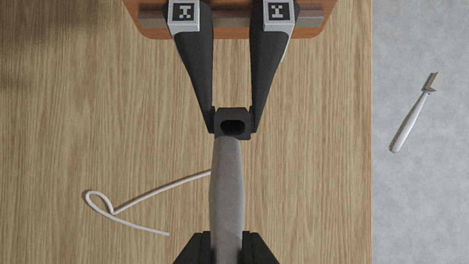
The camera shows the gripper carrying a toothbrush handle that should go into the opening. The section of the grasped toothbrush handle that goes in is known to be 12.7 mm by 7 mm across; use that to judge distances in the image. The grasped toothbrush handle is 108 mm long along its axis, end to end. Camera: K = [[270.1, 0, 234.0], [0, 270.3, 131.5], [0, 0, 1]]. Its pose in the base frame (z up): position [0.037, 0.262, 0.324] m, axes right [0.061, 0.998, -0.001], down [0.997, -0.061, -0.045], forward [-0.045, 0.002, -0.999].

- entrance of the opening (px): (232, 127)
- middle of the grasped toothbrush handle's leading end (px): (227, 140)
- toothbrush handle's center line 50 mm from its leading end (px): (226, 215)
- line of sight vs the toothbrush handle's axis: 28°
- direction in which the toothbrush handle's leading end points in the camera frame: [-0.02, -0.45, 0.89]
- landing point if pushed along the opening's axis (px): (227, 133)

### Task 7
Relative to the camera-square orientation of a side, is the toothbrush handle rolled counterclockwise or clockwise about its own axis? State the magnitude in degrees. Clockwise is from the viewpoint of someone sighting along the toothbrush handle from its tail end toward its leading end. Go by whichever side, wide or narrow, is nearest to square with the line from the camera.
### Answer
clockwise, 7°

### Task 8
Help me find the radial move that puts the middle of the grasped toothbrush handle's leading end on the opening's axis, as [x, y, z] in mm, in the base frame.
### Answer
[-3.2, 2.8, 0.7]

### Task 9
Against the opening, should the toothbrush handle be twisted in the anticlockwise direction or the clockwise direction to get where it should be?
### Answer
anticlockwise

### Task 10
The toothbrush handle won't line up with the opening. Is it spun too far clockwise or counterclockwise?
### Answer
It's spun 9° too far clockwise.

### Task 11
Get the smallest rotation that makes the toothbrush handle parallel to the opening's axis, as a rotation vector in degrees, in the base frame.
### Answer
[0, -16, 0]

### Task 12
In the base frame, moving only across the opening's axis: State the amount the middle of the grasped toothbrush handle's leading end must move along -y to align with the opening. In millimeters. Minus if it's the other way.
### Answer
-2.8

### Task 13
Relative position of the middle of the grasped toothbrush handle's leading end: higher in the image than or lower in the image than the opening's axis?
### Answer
lower

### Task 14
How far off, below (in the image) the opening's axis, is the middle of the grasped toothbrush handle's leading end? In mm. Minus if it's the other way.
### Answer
3.5

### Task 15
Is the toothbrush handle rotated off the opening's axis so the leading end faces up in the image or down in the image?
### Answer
up

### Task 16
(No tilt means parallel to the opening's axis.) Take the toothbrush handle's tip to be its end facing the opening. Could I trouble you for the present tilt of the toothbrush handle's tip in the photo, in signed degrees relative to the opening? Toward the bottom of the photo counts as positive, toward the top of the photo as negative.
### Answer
-16°
